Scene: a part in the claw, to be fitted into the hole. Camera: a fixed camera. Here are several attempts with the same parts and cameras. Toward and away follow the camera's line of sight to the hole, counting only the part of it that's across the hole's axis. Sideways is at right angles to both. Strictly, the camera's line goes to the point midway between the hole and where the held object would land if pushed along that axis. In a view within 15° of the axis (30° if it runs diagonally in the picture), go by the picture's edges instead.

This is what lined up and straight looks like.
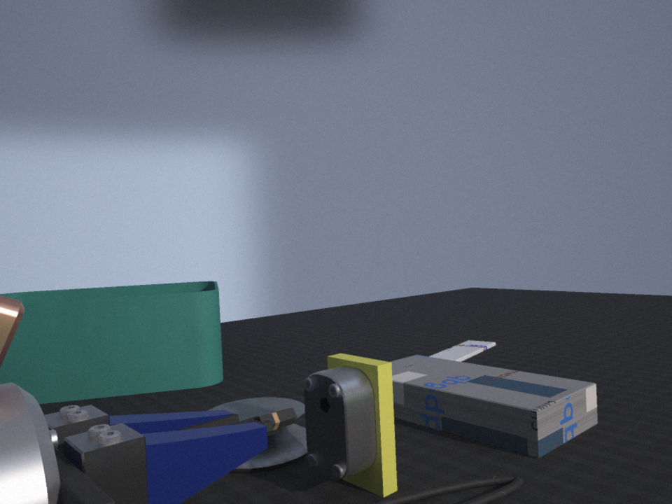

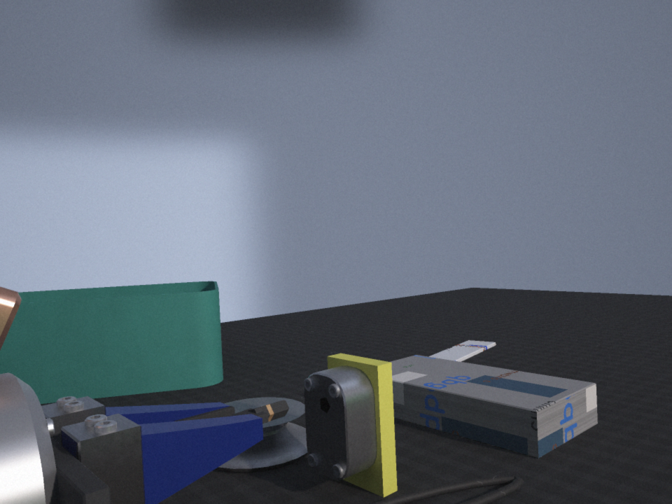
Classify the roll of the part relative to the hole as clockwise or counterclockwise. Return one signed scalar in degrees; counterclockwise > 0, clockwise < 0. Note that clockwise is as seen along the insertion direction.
0
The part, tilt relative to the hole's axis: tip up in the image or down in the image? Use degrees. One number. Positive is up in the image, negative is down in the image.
1
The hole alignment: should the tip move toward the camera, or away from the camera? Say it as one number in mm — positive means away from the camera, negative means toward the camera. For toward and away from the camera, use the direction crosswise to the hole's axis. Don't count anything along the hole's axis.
-4
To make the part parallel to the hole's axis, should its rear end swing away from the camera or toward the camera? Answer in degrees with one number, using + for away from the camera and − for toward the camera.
6
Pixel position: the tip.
[284, 407]
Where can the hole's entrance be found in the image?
[324, 405]

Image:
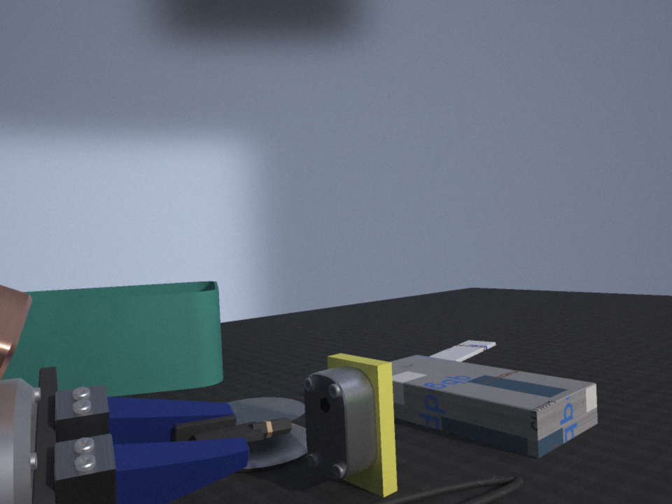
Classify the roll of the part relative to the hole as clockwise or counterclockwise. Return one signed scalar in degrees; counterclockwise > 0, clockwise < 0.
-7
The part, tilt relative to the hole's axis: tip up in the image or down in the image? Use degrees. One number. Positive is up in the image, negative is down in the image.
-6
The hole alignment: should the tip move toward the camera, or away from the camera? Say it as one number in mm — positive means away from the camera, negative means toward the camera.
-9
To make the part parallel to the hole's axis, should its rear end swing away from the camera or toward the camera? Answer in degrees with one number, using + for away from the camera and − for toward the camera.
-14
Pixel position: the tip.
[289, 424]
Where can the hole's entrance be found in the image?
[324, 405]

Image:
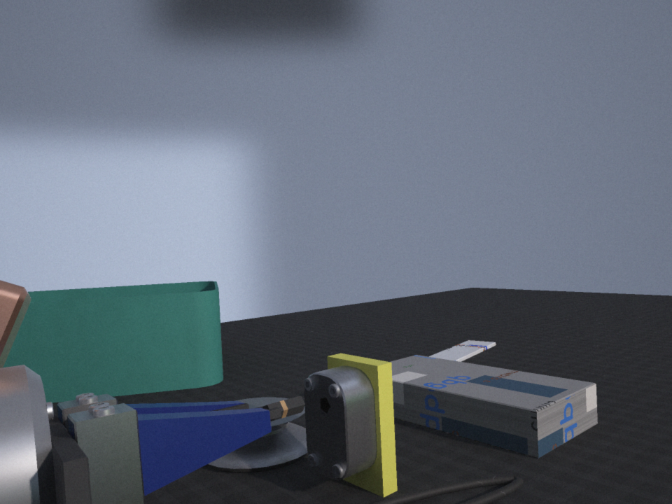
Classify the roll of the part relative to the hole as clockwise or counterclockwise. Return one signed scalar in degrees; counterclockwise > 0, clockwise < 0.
6
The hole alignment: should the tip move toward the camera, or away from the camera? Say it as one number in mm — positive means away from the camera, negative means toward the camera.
2
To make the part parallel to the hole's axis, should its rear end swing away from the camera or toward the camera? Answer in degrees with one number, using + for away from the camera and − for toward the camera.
-3
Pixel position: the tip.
[301, 403]
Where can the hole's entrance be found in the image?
[324, 405]

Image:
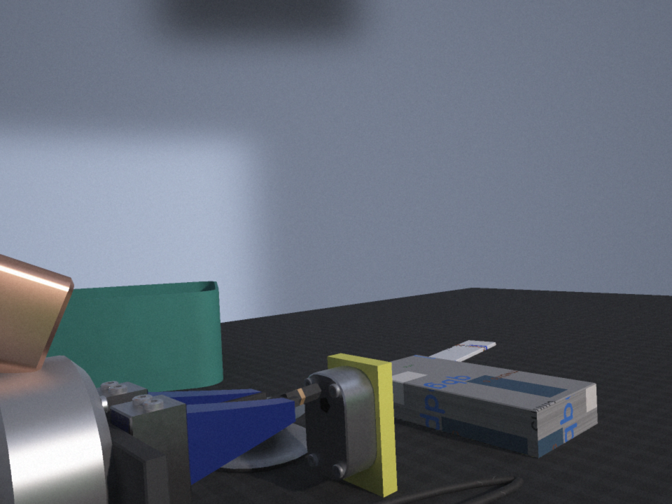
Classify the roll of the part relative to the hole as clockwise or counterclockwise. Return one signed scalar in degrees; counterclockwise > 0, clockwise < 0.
1
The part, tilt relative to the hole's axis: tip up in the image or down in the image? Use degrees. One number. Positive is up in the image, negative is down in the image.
4
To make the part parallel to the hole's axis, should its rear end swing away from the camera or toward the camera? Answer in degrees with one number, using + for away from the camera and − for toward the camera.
-4
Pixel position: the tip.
[317, 389]
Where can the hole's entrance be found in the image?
[324, 405]

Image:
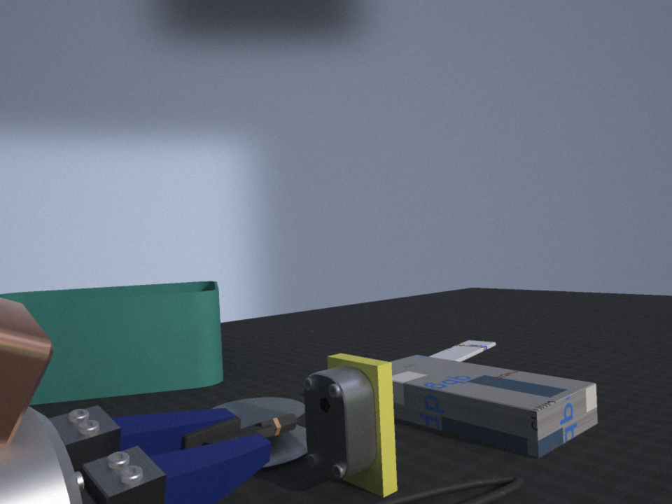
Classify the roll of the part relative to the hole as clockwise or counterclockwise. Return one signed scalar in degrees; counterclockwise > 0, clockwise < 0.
6
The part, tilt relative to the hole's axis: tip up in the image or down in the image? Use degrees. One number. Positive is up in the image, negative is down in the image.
0
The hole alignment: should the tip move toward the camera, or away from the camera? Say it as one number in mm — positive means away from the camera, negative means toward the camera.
-4
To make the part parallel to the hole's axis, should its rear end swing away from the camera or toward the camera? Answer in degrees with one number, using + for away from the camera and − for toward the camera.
0
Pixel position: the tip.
[293, 420]
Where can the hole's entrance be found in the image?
[324, 405]

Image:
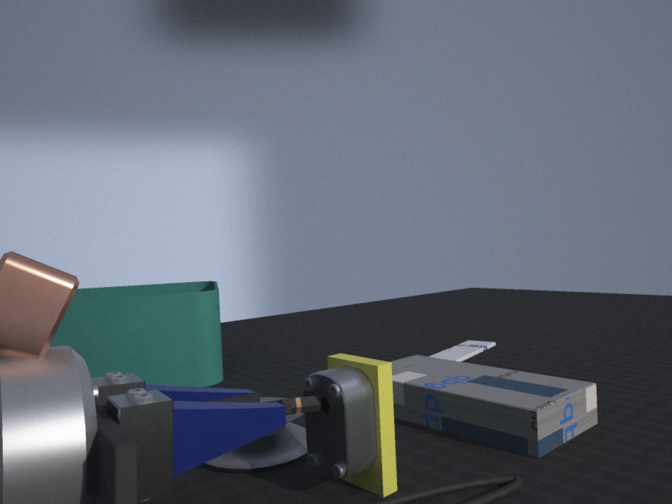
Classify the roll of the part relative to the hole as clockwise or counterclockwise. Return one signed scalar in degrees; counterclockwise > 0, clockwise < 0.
1
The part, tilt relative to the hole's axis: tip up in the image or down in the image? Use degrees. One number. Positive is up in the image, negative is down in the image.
-9
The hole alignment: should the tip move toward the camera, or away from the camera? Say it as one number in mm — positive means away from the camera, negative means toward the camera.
-1
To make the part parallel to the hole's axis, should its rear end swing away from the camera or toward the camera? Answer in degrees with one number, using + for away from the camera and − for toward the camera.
-24
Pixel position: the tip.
[319, 402]
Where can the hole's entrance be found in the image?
[324, 405]

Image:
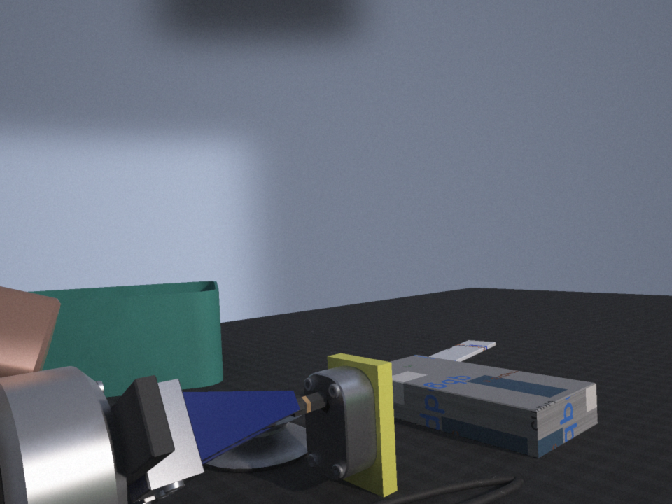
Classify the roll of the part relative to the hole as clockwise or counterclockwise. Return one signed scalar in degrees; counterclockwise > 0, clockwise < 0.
24
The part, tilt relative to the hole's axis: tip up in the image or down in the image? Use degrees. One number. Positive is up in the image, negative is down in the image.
2
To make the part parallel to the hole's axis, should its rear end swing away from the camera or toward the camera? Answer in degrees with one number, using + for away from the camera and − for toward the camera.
-5
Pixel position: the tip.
[323, 398]
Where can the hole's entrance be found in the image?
[324, 405]
